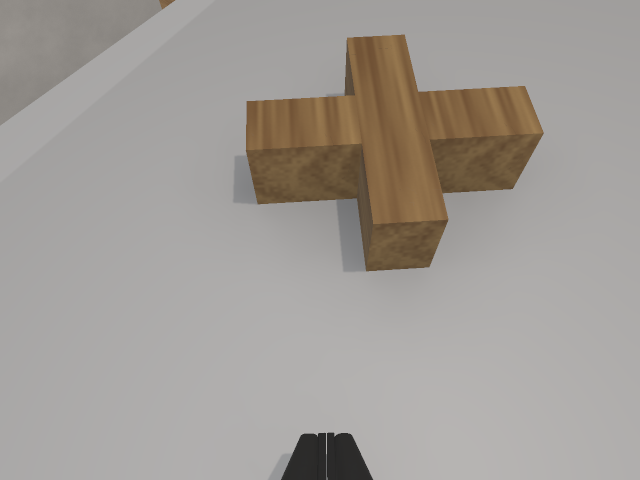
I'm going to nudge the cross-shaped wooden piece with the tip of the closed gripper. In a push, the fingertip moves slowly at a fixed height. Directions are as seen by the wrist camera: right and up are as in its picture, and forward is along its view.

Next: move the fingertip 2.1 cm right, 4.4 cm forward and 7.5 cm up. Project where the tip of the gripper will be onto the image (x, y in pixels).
[383, 184]

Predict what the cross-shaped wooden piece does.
It slides along with almost no turn.
